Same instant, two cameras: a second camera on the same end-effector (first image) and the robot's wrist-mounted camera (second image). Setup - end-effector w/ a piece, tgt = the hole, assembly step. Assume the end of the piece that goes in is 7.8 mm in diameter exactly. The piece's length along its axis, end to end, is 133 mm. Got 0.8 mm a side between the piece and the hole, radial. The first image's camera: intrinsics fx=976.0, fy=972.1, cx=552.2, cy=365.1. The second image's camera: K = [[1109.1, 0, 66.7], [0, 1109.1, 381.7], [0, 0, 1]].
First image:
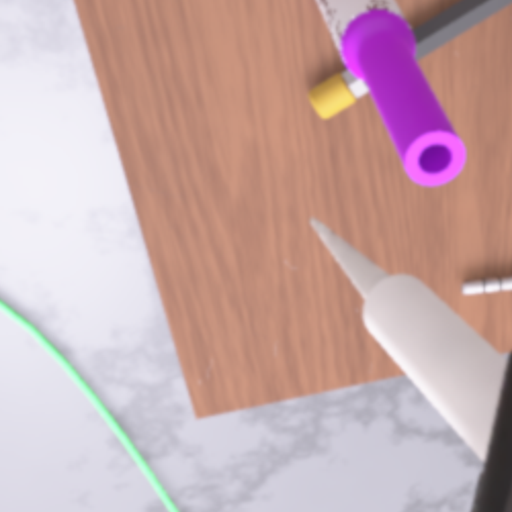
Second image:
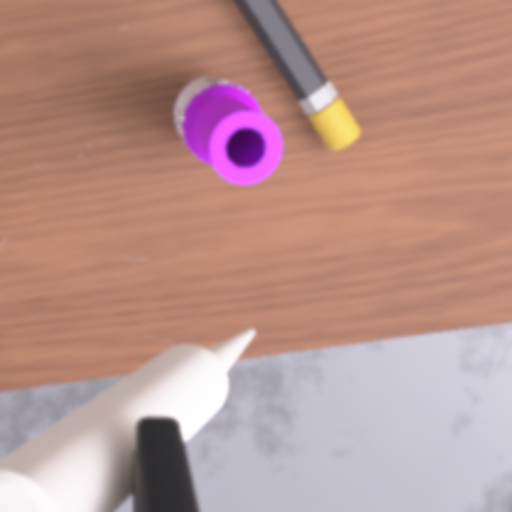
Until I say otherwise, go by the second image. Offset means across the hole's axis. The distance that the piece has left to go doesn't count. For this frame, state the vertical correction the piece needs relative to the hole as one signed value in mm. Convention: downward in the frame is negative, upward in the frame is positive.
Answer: +36 mm
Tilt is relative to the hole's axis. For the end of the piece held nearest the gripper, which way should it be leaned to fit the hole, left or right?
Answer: right
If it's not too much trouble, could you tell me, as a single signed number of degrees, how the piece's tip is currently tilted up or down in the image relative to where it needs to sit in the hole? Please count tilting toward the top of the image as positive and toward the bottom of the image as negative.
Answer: -5°
